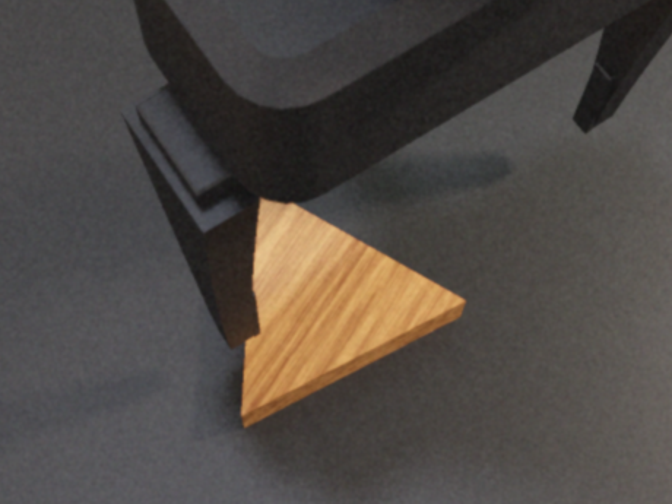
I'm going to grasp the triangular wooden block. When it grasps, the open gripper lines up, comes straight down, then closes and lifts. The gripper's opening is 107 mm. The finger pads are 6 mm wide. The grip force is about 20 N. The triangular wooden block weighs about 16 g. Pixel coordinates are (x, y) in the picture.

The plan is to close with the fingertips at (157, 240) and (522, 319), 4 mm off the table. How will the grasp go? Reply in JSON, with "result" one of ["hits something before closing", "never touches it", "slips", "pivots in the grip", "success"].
{"result": "success"}
